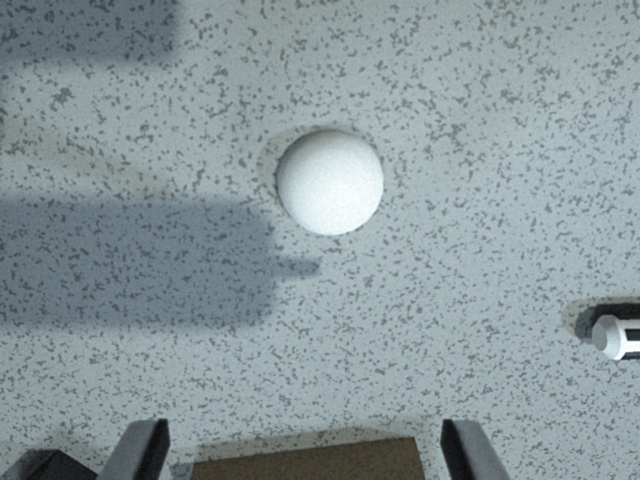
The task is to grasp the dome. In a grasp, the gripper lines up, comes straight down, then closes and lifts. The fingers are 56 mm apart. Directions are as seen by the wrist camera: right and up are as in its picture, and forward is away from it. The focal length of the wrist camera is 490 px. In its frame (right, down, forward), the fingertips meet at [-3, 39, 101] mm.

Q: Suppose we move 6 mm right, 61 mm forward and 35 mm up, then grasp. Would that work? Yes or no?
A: No
